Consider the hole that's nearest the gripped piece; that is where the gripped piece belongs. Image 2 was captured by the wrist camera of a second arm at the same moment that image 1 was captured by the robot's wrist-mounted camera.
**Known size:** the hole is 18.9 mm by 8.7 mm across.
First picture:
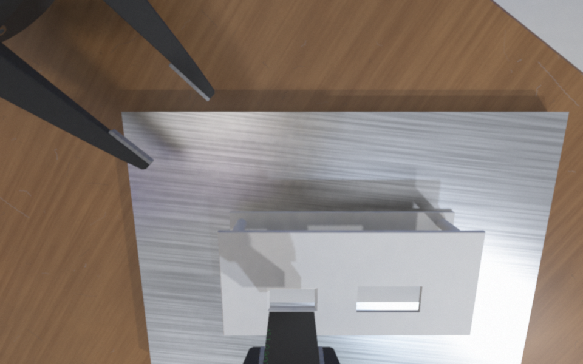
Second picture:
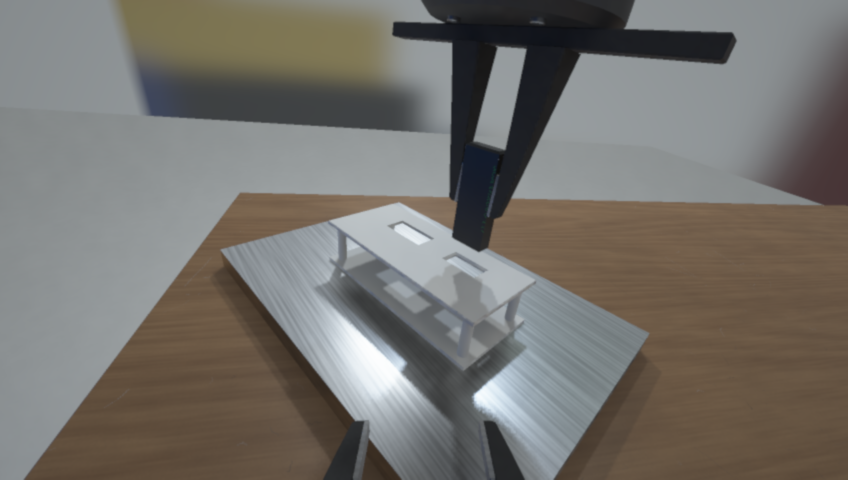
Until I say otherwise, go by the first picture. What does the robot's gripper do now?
It's lined up and straight, so guide it straight in.
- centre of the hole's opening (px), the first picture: [292, 299]
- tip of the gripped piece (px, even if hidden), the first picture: [291, 317]
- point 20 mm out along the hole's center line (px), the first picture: [292, 333]
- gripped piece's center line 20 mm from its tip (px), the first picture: [291, 358]
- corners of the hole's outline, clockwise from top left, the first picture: [269, 290], [315, 290], [315, 308], [269, 308]
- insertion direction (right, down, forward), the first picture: [0.00, -0.22, 0.97]
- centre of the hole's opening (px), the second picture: [464, 264]
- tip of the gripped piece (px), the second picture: [469, 244]
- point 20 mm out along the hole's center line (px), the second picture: [471, 227]
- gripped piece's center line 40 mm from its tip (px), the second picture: [484, 160]
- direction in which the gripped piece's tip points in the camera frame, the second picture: [-0.10, 0.87, 0.48]
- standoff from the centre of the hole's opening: 11 mm
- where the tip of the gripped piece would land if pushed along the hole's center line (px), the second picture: [465, 264]
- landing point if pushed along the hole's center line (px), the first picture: [291, 300]
